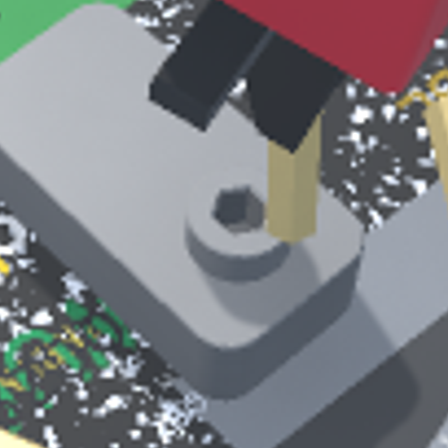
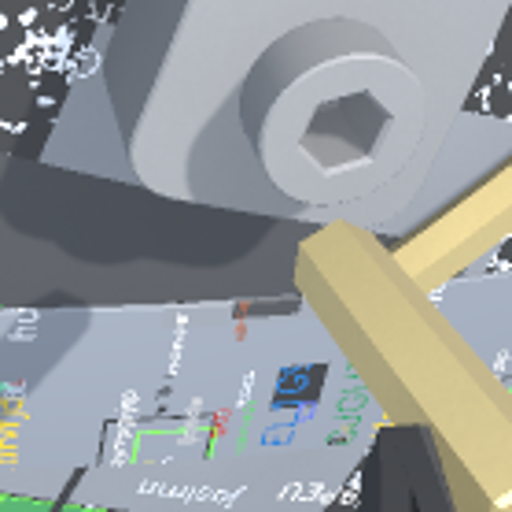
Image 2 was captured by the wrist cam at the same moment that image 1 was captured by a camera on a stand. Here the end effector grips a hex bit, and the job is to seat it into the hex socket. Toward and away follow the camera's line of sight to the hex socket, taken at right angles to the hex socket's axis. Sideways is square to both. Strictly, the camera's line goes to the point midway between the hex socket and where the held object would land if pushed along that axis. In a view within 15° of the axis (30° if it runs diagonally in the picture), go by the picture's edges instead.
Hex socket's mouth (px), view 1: (241, 210)
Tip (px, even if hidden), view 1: (291, 224)
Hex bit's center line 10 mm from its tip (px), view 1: (292, 188)
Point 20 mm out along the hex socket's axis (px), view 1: (248, 148)
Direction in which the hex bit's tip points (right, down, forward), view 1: [0.07, 0.58, 0.81]
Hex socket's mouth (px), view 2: (345, 134)
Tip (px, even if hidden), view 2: (330, 254)
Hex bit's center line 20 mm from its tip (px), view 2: (408, 354)
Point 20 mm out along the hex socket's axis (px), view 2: (408, 239)
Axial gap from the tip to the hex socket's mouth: 8 mm
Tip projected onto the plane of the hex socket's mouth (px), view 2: (311, 215)
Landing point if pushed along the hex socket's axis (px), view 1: (287, 246)

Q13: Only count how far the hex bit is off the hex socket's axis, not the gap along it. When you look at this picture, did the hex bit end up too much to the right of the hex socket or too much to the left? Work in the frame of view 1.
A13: right

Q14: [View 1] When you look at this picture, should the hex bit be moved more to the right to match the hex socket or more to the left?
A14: left

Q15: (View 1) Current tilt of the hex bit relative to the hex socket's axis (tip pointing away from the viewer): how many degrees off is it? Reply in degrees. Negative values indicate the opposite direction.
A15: -6.6

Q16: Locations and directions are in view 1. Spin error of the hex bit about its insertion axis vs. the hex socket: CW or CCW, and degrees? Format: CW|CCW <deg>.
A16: CCW 15.6

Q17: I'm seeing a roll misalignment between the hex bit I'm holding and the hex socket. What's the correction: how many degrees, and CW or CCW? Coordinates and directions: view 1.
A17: 15.6° CW

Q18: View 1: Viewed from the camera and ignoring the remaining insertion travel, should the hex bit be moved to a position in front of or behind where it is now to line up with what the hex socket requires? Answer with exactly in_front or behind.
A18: behind
